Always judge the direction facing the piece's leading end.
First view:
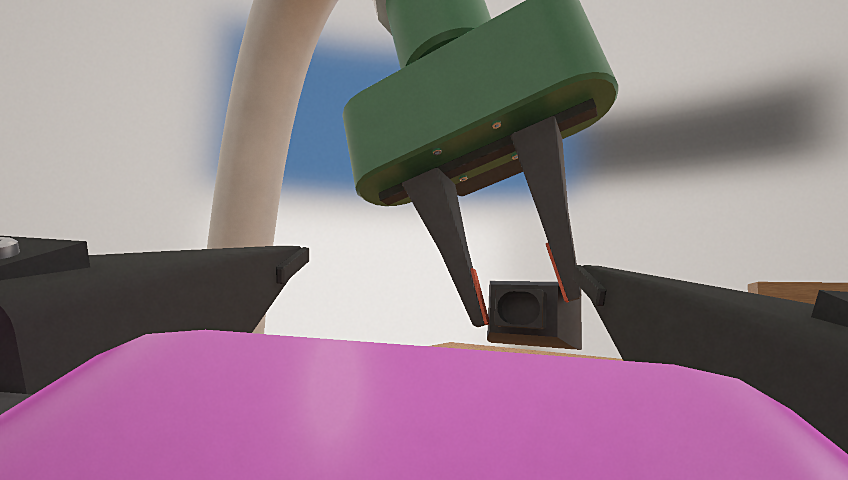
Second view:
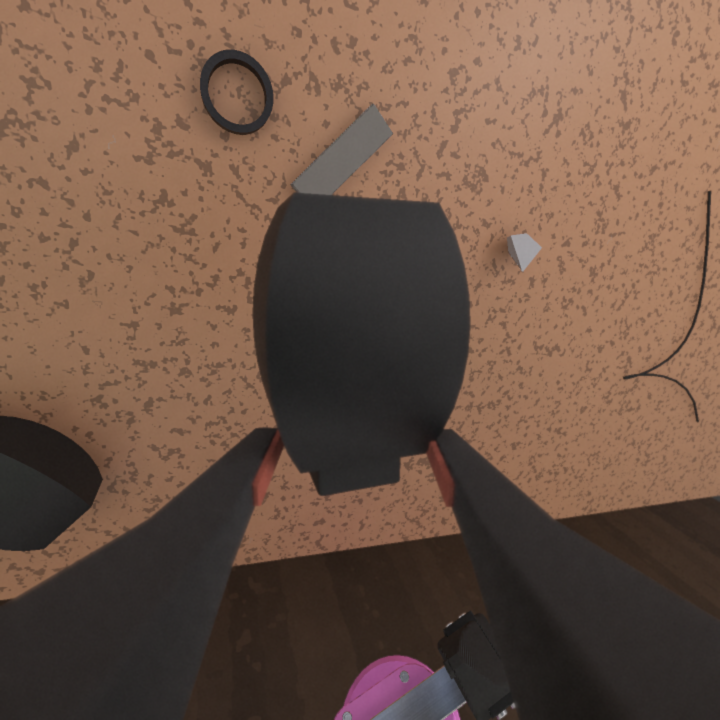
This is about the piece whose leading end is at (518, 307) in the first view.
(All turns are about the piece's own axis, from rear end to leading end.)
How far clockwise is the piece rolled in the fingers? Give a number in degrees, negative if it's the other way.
+18

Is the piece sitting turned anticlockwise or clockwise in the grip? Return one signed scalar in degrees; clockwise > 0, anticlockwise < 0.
+18
